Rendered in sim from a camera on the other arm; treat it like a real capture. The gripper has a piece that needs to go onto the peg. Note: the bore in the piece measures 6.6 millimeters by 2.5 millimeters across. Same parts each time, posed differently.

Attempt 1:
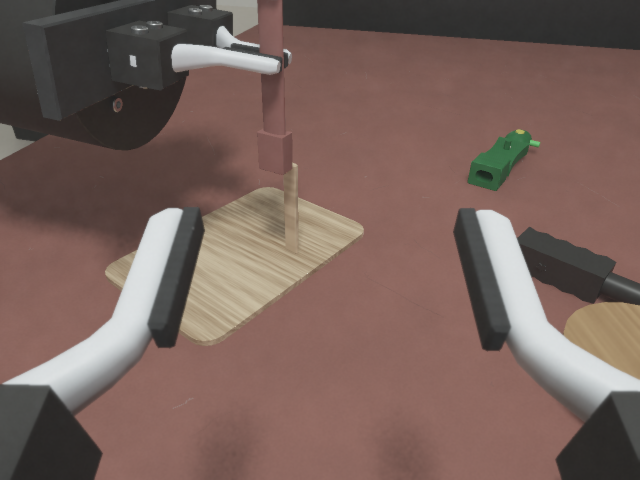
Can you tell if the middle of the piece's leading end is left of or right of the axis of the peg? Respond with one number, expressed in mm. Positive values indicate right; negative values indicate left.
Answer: -5.3

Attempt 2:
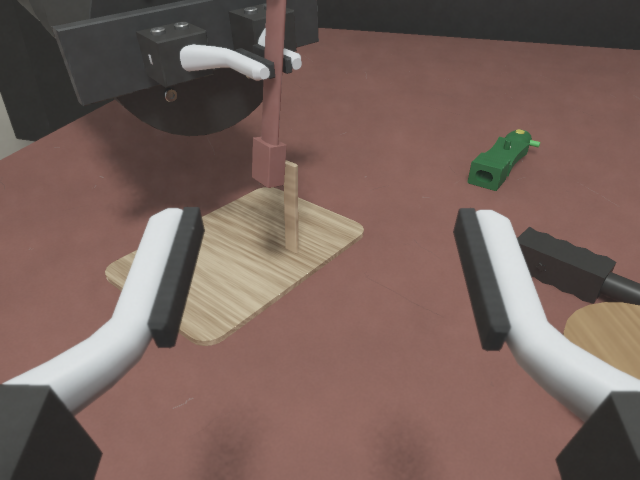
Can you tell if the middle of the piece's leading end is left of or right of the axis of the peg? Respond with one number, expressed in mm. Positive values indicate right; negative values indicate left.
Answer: -8.1
